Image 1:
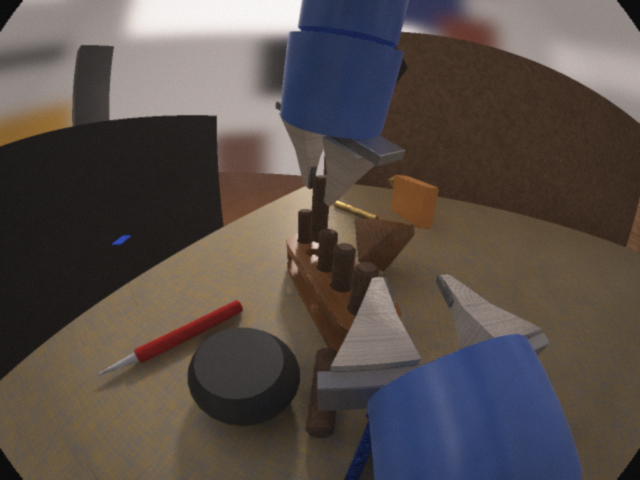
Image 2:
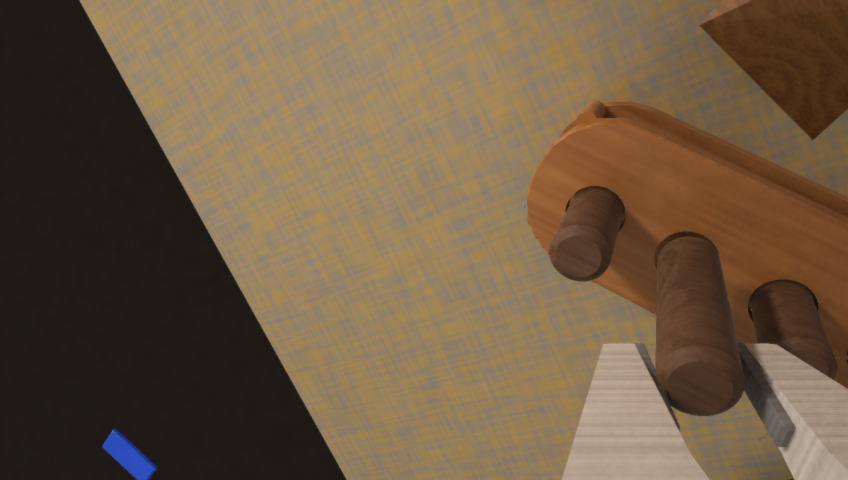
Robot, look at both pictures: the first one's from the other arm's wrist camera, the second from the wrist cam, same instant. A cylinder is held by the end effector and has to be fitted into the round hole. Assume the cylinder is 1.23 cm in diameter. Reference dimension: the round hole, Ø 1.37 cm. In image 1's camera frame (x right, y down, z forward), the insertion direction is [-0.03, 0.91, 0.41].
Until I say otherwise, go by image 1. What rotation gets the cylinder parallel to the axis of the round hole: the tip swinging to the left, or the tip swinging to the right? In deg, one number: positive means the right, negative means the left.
1
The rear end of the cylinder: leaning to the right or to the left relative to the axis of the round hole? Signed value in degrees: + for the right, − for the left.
1
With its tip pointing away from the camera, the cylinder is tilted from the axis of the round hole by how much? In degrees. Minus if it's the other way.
1
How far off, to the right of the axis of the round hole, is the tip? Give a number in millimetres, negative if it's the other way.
2
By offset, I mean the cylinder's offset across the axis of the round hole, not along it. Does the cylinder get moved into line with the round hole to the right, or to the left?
left
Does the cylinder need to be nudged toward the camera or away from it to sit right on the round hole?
Toward it
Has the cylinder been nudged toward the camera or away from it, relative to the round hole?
Away from it
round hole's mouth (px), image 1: [314, 252]
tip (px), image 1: [318, 240]
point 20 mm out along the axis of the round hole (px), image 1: [315, 227]
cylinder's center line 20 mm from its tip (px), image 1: [320, 215]
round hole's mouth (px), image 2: [686, 259]
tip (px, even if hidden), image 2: [687, 260]
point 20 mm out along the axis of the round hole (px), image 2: [685, 298]
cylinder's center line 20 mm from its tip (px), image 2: [691, 302]
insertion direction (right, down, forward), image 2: [0.36, -0.36, 0.86]
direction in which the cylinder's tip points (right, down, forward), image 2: [0.33, -0.36, 0.87]
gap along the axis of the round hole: 9 mm
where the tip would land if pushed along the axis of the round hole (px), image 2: [687, 245]
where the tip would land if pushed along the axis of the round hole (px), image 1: [318, 251]
